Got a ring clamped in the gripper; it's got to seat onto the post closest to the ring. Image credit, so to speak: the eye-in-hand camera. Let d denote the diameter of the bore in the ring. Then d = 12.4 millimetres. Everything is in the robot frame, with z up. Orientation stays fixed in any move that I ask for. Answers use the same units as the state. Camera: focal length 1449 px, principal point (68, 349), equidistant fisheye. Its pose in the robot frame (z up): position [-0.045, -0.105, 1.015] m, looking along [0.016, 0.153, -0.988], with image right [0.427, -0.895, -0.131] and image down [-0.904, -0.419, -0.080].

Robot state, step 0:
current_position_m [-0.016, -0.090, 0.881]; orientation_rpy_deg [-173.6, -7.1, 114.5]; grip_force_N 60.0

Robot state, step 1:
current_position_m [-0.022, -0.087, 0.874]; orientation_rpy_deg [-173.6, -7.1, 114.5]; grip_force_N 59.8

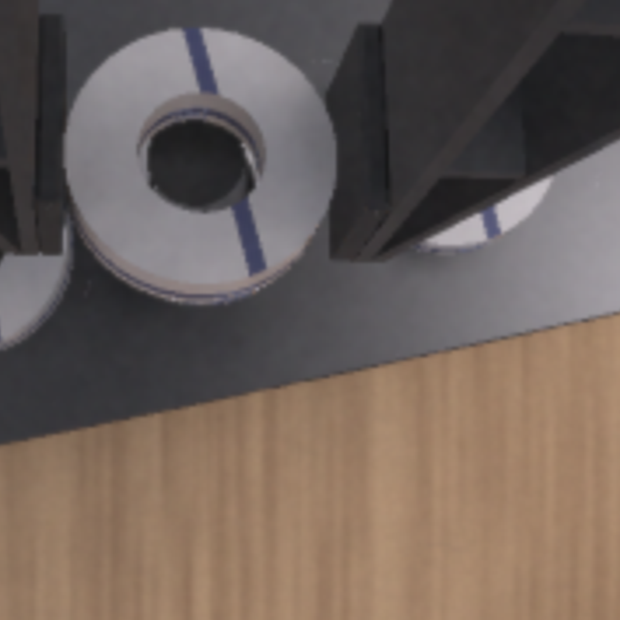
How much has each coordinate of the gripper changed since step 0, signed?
[-0.006, 0.003, -0.007]
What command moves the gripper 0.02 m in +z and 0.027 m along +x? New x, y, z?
[0.005, -0.087, 0.894]
